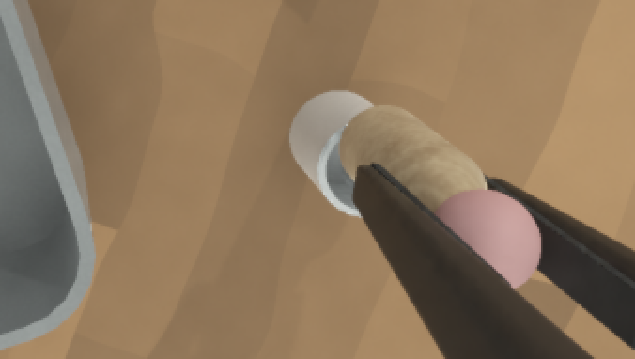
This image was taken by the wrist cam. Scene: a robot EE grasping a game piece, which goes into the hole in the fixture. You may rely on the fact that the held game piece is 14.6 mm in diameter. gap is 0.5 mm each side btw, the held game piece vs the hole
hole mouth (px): [370, 168]
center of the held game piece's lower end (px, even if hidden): [381, 146]
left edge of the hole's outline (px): [325, 168]
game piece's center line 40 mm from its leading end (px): [479, 237]
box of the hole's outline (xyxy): [325, 125, 415, 211]

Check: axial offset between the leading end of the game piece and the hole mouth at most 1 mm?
no
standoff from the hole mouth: 4 mm
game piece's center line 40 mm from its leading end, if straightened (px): [489, 238]
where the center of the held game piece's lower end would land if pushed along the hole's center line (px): [374, 140]
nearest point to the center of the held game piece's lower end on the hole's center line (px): [377, 175]

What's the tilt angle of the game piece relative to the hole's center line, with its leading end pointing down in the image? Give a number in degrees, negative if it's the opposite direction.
0

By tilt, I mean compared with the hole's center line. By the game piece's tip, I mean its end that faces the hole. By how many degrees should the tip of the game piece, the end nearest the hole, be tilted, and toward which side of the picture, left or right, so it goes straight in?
2° to the left

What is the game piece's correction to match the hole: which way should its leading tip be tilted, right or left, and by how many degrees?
Left, 2 degrees

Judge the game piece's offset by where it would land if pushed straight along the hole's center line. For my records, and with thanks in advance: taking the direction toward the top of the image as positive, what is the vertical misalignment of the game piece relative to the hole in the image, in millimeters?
+5 mm

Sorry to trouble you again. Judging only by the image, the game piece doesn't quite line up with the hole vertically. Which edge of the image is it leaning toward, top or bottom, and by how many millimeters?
Top, 5 mm
